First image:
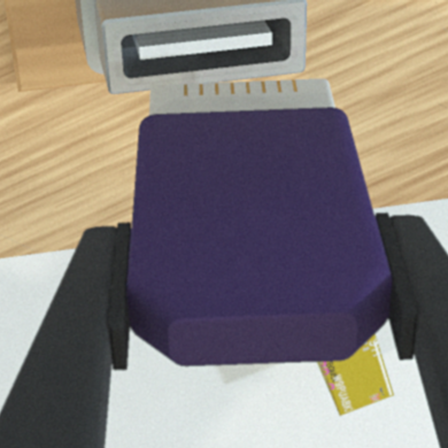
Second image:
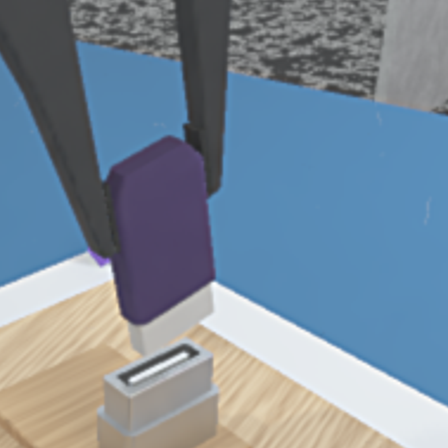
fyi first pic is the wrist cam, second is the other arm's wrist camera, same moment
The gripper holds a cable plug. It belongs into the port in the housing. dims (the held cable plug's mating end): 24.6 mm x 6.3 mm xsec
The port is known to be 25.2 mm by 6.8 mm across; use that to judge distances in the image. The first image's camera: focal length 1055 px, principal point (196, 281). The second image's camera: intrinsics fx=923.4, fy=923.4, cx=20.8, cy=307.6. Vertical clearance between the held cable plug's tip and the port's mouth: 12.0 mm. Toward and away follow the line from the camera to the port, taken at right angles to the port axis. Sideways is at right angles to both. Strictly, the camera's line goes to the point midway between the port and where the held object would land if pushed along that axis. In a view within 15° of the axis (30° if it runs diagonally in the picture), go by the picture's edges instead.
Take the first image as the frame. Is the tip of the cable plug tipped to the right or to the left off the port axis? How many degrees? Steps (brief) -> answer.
Tip at (239, 101)
50 mm back along its center line: (261, 324)
If it were straight, that would be at (345, 319)
The difference has a component of 78.0 px to the left
At about 9.94 px/mm, that's 78.0 / 9.94 = 7.8 mm
Its rear end leans asin(7.8 / 50) = 9° that way, so its tip points to the right
=> 9° right
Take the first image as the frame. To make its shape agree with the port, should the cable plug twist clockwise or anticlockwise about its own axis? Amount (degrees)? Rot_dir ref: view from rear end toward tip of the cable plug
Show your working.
Across its tip, its midline runs from (151, 105) to (328, 98)
Matched to the port, that would run from (151, 105) to (328, 98)
So it's rolled about 0°
=> 0°
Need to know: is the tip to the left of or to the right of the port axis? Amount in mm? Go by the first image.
0.9 mm right
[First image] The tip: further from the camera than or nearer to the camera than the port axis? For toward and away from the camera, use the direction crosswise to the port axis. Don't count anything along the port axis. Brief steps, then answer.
The first image: tip at (239, 101), port at (207, 48)
The second image: tip at (173, 329), port at (159, 364)
Let g be the gap along the axis, d the offset away from the first image's camera, and s the offset to the right in the first image
s ≈ 0.9 mm
In the first image it looks 8.5 mm out along the axis: 0.43 g + 0.9 d - 0.01 s = 8.5
In the second image it looks 9.2 mm out along the axis: 0.81 g - 0.26 d + 0.53 s = 9.2
Solving: g = 12.0 mm, d = 3.7 mm
=> Further
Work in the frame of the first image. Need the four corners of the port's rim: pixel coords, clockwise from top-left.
(120, 35), (291, 16), (290, 60), (123, 79)
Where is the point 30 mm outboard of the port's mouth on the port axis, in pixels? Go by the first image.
(253, 145)
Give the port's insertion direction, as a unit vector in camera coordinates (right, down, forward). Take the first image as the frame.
[-0.18, -0.58, 0.80]
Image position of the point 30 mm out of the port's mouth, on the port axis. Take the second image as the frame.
(160, 268)
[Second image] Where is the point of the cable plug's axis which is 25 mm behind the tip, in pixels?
(162, 252)
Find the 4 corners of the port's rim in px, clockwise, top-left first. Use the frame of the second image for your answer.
(114, 376), (185, 342), (202, 353), (131, 388)
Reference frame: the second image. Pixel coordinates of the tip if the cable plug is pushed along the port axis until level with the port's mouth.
(172, 367)
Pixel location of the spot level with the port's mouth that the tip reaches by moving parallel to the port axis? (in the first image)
(222, 65)
